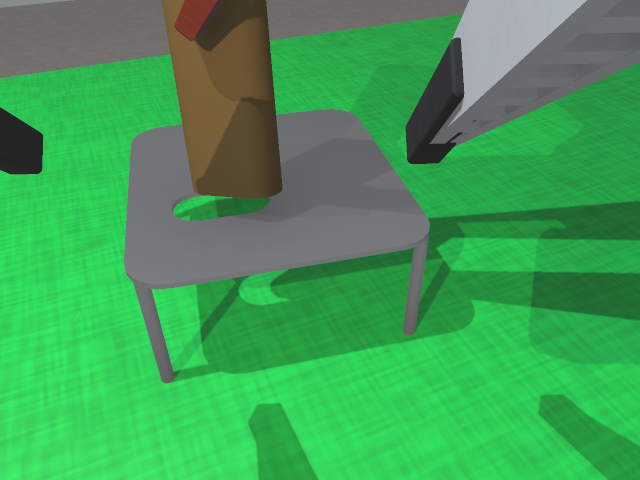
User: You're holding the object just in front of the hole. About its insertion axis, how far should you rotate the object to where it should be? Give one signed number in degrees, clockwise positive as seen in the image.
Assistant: -30°
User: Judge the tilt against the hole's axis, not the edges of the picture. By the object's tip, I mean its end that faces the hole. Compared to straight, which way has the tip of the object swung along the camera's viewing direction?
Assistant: Toward the camera
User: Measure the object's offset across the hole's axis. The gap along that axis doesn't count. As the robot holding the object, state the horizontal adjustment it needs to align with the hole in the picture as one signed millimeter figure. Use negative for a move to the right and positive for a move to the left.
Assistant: +6.7 mm
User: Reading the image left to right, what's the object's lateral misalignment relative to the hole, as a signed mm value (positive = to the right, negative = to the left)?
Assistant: +6.7 mm
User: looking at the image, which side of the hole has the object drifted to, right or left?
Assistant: right
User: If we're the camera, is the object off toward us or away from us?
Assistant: toward us
